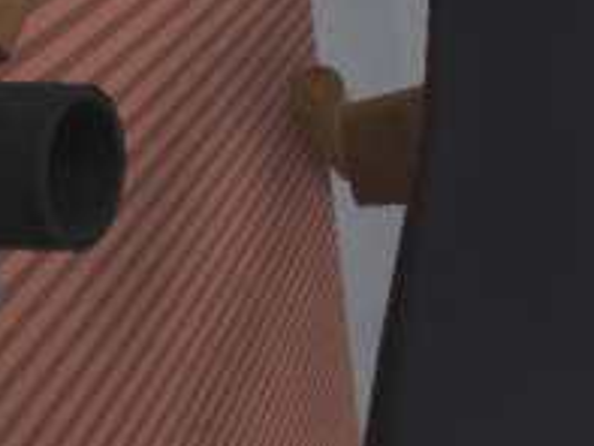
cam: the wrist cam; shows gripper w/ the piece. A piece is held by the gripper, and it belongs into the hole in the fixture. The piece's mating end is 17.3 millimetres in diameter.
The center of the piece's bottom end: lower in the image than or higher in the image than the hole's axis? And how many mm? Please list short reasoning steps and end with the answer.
Tip at (351, 155), hole at (85, 167)
Gap along the axis ≈ 34.4 mm
Pushed straight in, it lands at (94, 148)
Its miss has a component of 18.6 px up in the image
Scale that way ≈ 7.64 px/mm
Offset = 18.6 / 7.64 = 2.4 mm
Final answer: higher, 2.4 mm
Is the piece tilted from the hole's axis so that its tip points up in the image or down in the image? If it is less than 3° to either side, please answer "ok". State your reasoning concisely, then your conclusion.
Tip at (351, 155)
10 mm back along its center line: (427, 144)
If it were straight, that would be at (427, 158)
The difference has a component of 14.1 px up in the image
At about 7.66 px/mm, that's 14.1 / 7.66 = 1.8 mm
Its back end leans asin(1.8 / 10) = 10° that way, so its tip points down in the image
Final answer: down
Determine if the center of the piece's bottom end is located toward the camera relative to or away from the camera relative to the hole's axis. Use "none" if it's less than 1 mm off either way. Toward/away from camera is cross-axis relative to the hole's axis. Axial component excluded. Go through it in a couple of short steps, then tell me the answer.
Tip at (351, 155), hole at (85, 167)
Gap along the axis ≈ 34.4 mm
Pushed straight in, it lands at (94, 148)
Its miss has a component of 7.6 px away from the camera
Scale that way ≈ 3.92 px/mm
Offset = 7.6 / 3.92 = 1.9 mm
Final answer: away
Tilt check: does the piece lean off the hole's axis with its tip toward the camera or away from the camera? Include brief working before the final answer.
If it were straight, the piece would be seen about 76° from end-on
It's seen about 82° from end-on
Its back end leans 82 - 76 = 6° away from the camera, so its tip points toward the camera
Final answer: toward
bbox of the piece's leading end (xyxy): [340, 104, 361, 207]
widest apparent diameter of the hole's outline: 136 px
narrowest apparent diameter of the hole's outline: 71 px
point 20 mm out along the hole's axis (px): (236, 171)
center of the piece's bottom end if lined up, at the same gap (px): (346, 174)
